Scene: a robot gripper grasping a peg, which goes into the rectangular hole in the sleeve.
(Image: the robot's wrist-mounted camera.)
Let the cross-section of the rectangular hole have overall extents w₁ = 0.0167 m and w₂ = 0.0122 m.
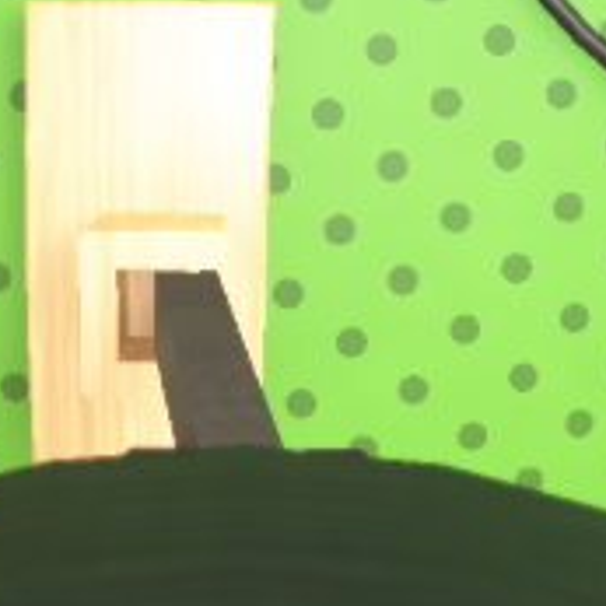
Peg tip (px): (185, 312)
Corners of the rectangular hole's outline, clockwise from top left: (116, 267), (187, 267), (186, 362), (117, 361)
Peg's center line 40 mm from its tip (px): (219, 429)
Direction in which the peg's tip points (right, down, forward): [-0.26, -0.54, 0.80]
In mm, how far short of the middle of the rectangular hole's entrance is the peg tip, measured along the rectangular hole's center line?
Can't tell exactly when looking along the axis: about 0 to 14 mm. A look from the side would settle it.
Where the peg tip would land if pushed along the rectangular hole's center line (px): (189, 299)
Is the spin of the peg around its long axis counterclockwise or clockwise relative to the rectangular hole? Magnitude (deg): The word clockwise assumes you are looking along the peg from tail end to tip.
0 deg
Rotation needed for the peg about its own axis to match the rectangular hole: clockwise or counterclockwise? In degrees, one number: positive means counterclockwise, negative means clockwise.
0
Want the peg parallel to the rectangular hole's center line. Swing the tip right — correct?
Yes
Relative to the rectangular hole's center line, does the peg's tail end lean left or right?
Right
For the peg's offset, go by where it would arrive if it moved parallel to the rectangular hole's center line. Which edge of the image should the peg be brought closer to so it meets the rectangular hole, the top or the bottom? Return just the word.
bottom
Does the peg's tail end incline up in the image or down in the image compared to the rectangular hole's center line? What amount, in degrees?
Down, 11 deg
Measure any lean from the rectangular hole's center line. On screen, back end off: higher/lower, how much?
Lower, 11°
